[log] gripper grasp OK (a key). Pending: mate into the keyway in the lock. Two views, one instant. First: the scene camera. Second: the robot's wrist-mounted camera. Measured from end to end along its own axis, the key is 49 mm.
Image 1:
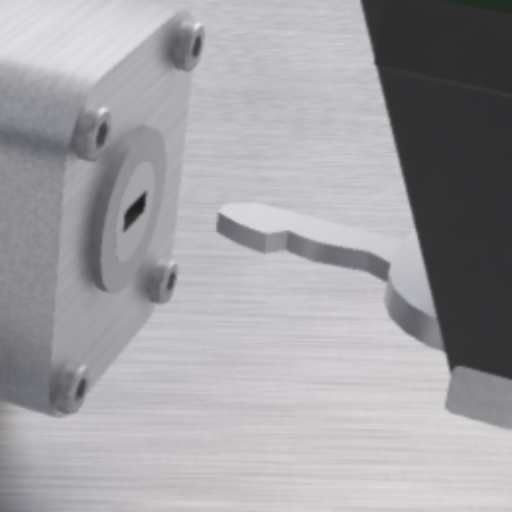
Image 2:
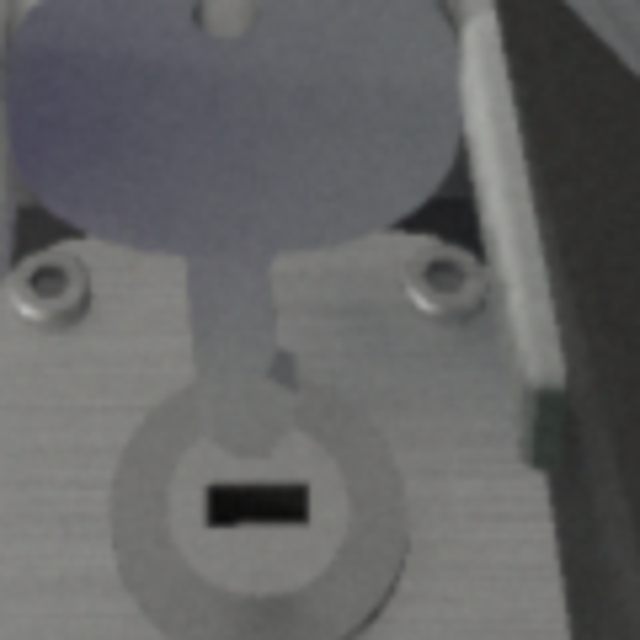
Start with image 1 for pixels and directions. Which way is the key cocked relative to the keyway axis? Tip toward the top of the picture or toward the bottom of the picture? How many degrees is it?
0°
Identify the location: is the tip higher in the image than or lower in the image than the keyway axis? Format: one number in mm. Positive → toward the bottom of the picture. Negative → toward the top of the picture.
-1.8
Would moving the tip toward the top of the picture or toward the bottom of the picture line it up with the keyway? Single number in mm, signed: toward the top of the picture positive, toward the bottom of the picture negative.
-1.8
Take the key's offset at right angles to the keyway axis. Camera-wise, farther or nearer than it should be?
Nearer
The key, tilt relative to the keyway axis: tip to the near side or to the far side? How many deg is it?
Far side, 1°
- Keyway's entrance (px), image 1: (134, 211)
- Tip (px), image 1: (220, 218)
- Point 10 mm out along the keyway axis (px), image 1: (209, 230)
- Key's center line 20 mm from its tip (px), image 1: (378, 259)
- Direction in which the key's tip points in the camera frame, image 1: [-0.90, -0.26, 0.35]
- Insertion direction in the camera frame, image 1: [-0.90, -0.26, 0.34]
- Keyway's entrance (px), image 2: (257, 505)
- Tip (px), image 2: (251, 439)
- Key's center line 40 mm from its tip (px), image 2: (228, 31)
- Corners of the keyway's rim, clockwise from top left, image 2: (205, 484), (308, 483), (310, 526), (205, 527)
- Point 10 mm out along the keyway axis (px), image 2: (251, 421)
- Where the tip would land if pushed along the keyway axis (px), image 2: (259, 533)
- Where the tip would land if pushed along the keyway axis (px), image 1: (135, 196)
